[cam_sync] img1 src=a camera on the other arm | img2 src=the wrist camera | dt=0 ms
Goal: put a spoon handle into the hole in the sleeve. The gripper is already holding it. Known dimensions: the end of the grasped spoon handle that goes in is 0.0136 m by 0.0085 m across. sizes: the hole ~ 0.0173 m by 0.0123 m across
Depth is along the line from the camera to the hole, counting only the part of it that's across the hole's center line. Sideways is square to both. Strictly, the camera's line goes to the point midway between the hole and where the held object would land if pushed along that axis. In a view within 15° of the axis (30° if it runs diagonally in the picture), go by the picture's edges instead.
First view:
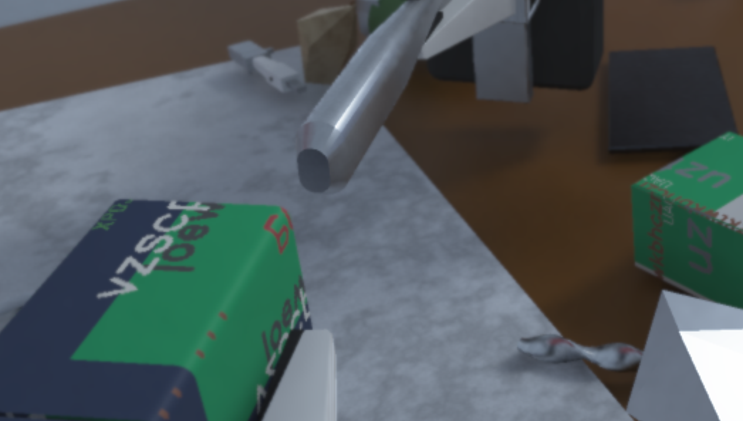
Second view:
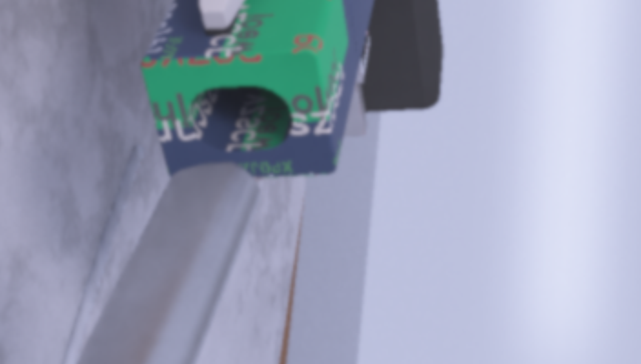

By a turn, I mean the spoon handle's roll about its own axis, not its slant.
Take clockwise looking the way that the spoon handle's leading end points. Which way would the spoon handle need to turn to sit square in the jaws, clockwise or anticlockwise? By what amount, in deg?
clockwise, 3°
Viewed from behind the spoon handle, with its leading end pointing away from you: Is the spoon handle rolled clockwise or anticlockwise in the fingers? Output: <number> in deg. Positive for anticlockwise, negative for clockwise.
+3
